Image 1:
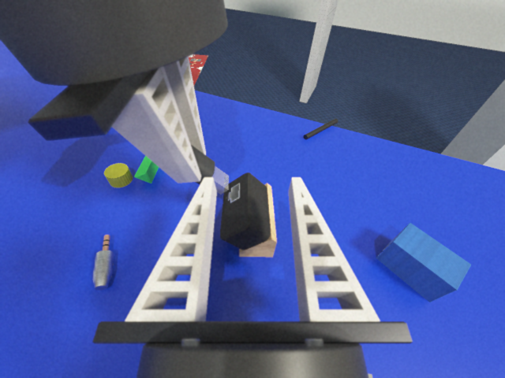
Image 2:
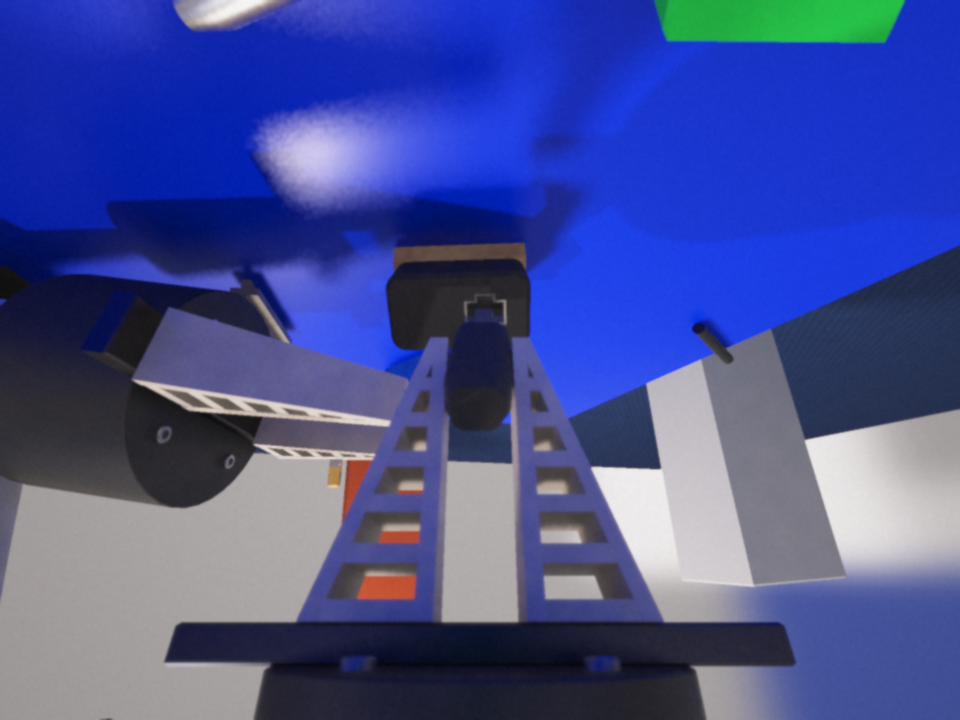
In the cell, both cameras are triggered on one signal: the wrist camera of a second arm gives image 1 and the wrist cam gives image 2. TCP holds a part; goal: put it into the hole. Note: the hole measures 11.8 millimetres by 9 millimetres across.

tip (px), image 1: (225, 185)
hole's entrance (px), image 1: (235, 192)
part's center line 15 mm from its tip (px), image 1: (207, 173)
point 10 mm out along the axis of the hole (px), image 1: (224, 185)
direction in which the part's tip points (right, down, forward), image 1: [0.64, 0.47, 0.61]
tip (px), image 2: (484, 326)
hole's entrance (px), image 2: (485, 313)
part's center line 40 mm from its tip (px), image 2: (478, 391)
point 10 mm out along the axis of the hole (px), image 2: (486, 323)
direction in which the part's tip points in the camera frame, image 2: [0.04, -0.42, 0.91]
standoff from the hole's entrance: 10 mm
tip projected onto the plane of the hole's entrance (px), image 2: (483, 315)
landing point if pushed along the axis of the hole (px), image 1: (236, 192)
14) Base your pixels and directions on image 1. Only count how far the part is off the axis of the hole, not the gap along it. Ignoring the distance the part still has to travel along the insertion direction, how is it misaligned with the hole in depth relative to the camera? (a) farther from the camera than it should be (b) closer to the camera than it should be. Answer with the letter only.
b
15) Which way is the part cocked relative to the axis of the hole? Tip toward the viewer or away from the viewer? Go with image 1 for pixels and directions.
away
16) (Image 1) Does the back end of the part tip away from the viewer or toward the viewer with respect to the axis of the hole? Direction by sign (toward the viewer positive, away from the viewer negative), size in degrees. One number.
+2
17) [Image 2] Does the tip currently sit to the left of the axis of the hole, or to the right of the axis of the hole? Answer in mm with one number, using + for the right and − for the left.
-1
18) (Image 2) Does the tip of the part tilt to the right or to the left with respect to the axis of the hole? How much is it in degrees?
right, 3°
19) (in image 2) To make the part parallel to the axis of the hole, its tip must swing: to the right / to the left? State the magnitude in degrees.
left, 3°
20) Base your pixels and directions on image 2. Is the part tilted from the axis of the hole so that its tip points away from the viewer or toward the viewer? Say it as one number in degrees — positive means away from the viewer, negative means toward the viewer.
0
